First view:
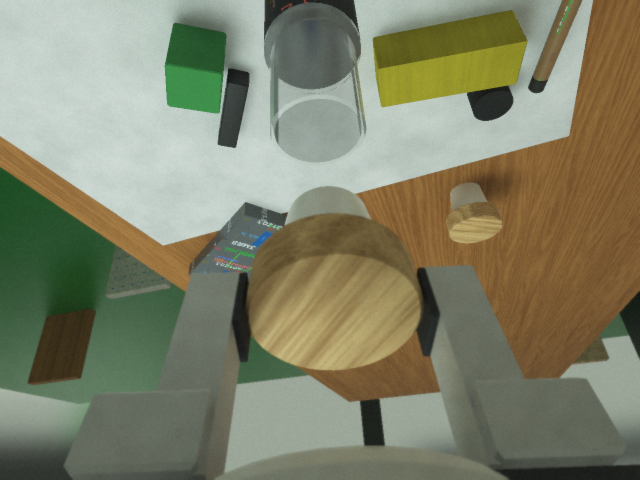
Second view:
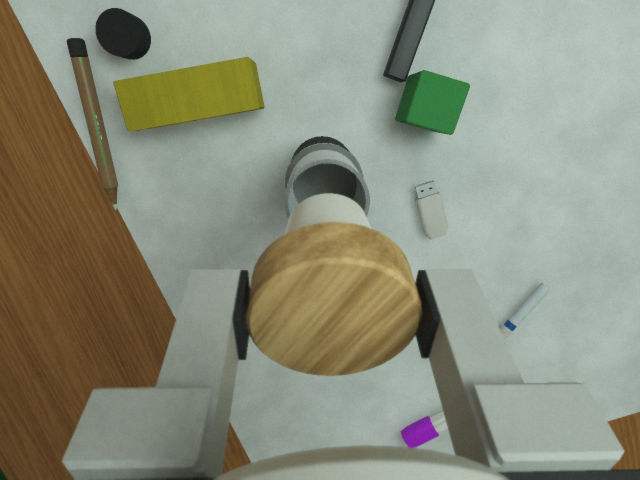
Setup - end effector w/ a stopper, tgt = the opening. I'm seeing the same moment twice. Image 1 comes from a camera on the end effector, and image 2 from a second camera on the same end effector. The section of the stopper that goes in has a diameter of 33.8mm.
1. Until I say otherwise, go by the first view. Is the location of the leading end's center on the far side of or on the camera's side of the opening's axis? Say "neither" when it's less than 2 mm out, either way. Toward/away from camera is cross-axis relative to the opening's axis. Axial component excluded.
neither
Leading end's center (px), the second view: (327, 227)
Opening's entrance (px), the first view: (318, 133)
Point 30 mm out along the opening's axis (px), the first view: (322, 194)
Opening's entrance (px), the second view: (327, 202)
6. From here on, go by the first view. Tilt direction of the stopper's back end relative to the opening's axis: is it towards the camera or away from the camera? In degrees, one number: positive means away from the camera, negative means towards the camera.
-21
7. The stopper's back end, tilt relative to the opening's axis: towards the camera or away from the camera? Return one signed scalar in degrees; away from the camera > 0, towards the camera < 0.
-21
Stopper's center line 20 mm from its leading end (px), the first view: (330, 258)
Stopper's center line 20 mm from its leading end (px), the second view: (330, 265)
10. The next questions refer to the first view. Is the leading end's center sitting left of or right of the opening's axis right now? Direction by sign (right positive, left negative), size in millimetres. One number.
+1.1
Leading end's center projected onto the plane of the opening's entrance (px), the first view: (321, 133)
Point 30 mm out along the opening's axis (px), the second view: (329, 219)
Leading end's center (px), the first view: (327, 220)
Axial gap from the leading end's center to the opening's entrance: 41.5 mm
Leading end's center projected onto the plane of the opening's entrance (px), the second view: (324, 202)
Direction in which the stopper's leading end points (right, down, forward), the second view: [-0.03, -0.62, 0.78]
